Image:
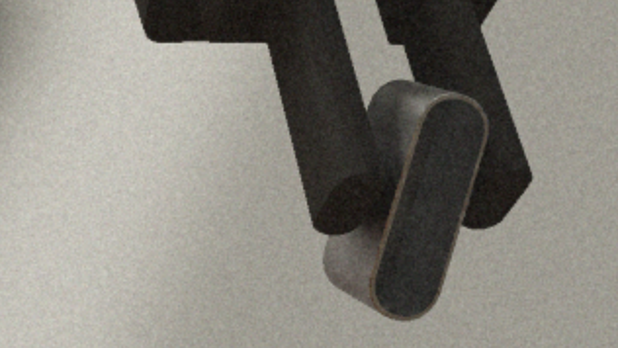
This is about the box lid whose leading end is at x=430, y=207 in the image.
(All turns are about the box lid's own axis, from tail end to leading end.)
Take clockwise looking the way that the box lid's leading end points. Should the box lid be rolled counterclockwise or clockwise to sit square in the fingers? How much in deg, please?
Clockwise, 16°

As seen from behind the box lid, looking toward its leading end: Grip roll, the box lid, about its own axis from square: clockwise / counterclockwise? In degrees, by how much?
Counterclockwise, 16°
